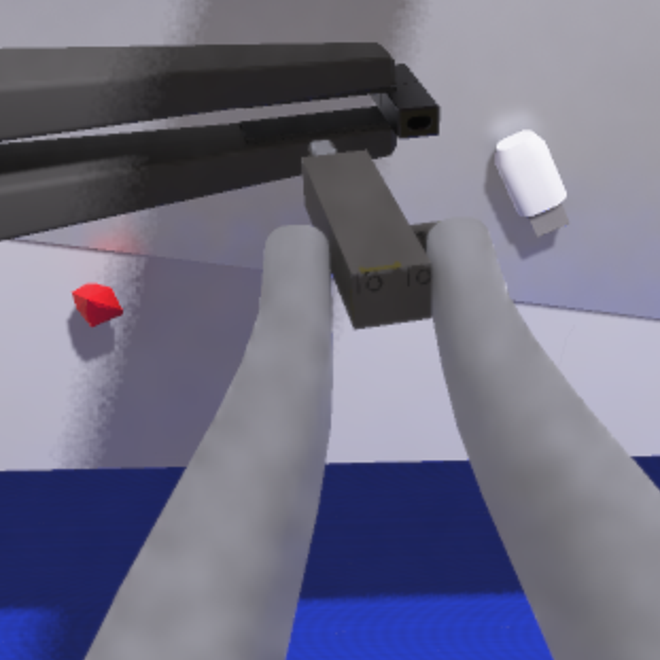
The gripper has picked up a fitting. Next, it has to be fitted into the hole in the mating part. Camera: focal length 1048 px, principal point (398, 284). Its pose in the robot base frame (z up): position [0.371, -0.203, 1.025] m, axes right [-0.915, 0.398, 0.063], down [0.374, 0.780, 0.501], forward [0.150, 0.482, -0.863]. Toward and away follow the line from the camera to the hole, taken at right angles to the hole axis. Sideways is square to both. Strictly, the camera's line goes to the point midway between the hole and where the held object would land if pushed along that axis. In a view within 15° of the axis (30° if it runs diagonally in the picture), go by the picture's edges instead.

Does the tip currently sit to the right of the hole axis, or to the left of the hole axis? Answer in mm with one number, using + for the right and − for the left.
-15.6
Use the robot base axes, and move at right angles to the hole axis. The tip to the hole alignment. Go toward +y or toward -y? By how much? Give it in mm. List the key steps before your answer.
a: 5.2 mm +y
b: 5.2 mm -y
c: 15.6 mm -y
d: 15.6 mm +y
Move to the right ≈ 15.6 mm, along [-0.98, -0.09, -0.16]
Move away from the viewer ≈ 17.2 mm, along [-0.08, 0.99, -0.09]
y: 15.6 × -0.09 + 17.2 × 0.99 = 15.6 mm
So: d
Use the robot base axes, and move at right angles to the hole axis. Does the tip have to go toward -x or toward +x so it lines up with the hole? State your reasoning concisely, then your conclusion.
Move to the right ≈ 15.6 mm, along [-0.98, -0.09, -0.16]
Move away from the viewer ≈ 17.2 mm, along [-0.08, 0.99, -0.09]
x: 15.6 × -0.98 + 17.2 × -0.08 = -16.7 mm
So: -x
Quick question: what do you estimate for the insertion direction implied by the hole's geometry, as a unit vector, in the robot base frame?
[0.17, -0.07, -0.98]
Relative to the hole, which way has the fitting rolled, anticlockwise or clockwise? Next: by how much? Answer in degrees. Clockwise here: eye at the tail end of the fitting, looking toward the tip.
0°
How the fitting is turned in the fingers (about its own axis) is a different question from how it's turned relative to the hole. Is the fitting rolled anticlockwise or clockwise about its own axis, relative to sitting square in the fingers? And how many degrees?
0°
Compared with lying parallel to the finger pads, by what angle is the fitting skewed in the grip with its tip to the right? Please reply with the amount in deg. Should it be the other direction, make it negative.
-10
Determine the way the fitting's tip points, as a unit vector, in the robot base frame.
[0.17, -0.07, -0.98]
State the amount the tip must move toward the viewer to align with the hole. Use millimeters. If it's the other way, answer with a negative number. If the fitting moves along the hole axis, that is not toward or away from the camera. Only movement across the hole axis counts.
-17.2
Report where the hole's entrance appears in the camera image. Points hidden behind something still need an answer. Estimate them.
(419, 123)
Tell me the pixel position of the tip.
(320, 146)
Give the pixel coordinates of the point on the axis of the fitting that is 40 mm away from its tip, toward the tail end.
(382, 275)
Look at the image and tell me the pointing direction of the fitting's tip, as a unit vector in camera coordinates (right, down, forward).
[-0.24, -0.49, 0.84]
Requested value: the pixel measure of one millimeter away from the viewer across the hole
5.1
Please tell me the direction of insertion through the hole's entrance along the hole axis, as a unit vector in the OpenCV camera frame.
[-0.24, -0.49, 0.84]
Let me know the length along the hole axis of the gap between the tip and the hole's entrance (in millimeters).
24.2 mm
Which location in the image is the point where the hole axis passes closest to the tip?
(459, 178)
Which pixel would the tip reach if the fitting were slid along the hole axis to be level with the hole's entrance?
(294, 91)
